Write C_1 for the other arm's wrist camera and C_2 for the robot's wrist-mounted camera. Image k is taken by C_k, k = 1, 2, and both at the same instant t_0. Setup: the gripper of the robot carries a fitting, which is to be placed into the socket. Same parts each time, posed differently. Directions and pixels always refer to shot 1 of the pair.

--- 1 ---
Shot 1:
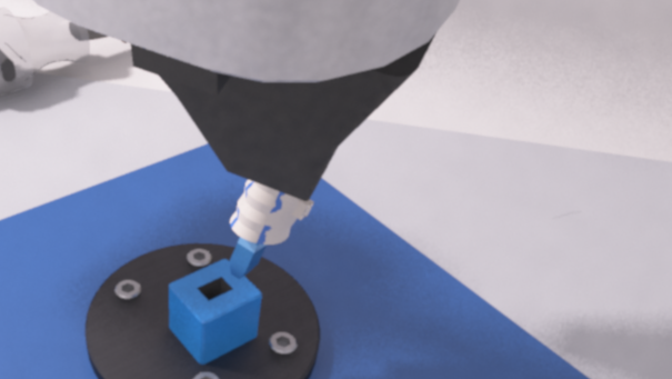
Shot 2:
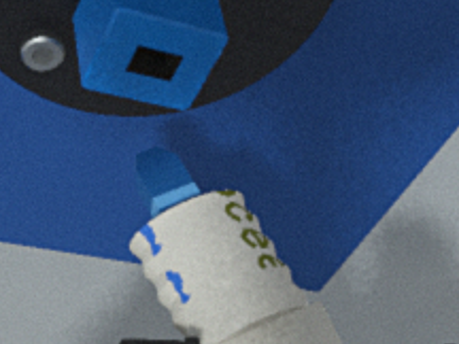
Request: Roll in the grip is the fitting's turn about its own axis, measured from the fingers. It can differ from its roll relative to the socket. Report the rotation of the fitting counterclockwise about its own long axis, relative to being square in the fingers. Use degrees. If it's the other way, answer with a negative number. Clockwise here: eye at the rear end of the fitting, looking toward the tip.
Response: -11

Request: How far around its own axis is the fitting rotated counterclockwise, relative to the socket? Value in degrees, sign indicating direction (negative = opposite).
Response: 22

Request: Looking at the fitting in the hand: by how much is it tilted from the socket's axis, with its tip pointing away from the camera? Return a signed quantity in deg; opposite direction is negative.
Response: -13

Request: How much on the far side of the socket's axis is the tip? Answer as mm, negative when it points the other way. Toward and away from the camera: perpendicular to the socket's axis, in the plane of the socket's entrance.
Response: -5
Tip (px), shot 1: x=238, y=274

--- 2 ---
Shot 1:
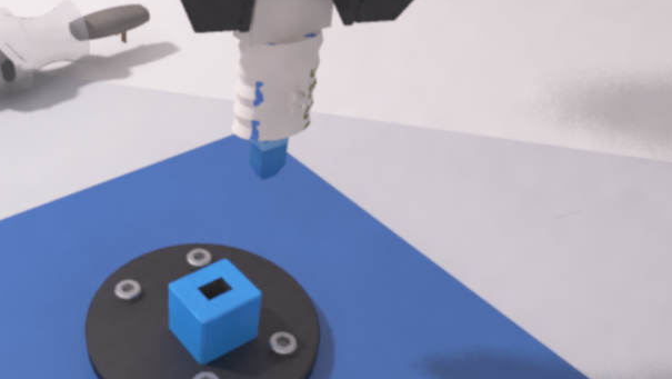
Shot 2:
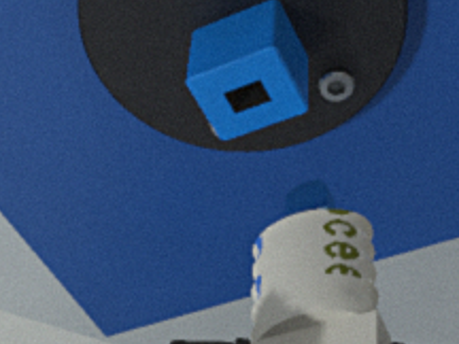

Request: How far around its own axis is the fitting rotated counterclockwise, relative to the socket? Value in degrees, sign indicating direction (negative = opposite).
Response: -2

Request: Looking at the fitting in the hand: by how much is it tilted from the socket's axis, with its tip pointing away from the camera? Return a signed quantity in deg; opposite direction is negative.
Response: -2

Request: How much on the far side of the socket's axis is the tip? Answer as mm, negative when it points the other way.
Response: 6
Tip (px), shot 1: x=265, y=175

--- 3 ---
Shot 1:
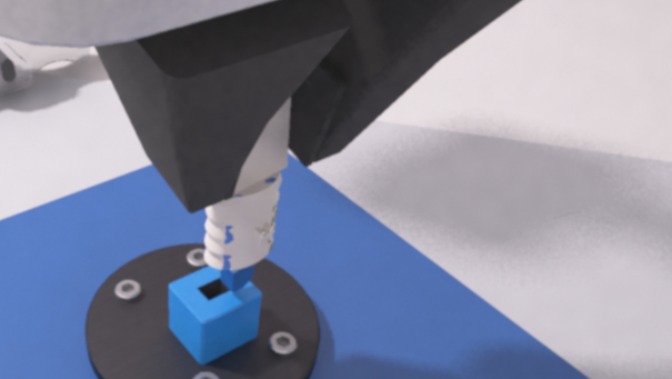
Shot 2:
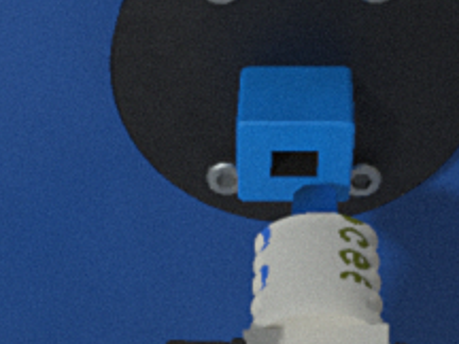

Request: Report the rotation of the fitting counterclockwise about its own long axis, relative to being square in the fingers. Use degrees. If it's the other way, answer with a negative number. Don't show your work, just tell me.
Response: 6

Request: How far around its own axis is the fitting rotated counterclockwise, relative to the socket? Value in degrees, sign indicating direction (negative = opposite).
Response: 6

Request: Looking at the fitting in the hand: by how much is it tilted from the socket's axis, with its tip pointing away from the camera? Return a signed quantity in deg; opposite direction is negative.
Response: 0

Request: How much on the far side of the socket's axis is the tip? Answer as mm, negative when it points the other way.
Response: -1
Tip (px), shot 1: x=235, y=287

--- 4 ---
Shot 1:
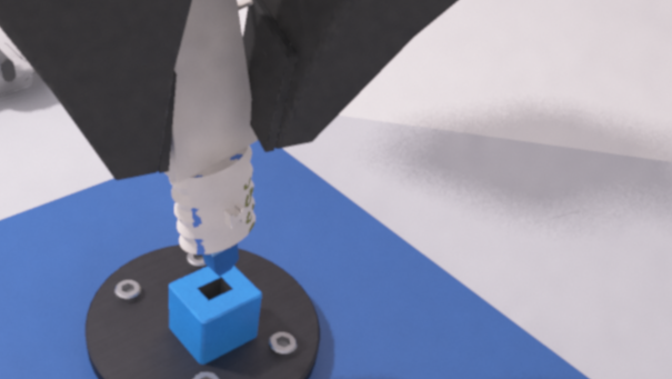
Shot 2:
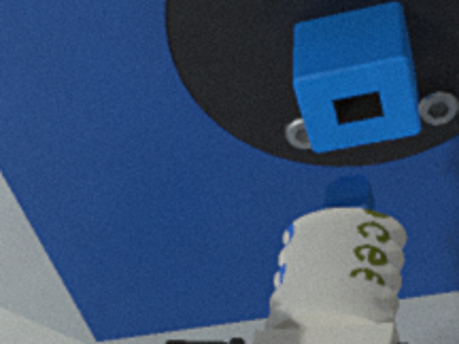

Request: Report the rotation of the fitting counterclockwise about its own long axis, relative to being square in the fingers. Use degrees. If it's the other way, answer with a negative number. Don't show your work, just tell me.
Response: 16

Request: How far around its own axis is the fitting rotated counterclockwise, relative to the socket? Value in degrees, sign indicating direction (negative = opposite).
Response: 2

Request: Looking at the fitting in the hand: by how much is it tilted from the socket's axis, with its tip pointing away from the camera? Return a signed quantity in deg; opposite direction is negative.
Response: 3

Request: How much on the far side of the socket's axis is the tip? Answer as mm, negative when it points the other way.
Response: -5
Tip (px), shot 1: x=222, y=270

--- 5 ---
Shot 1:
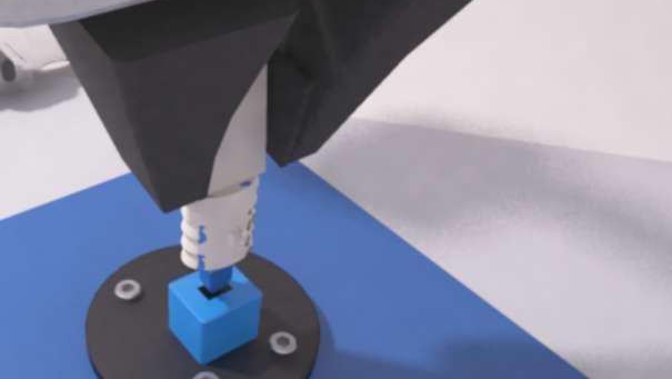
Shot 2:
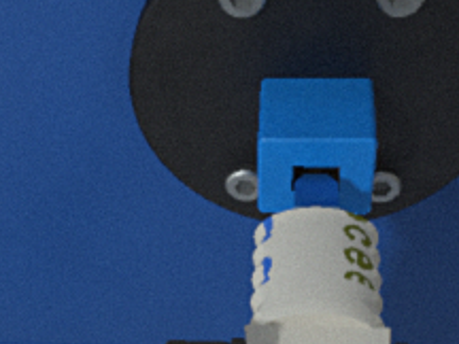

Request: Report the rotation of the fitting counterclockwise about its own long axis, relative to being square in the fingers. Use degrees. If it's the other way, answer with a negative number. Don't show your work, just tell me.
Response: 0

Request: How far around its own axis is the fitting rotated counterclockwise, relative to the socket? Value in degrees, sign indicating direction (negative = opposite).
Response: 0

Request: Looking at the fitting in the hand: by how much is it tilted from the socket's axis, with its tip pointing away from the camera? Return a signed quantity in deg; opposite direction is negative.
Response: 0

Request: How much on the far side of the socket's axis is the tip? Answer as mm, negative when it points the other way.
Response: 0
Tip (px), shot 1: x=215, y=288
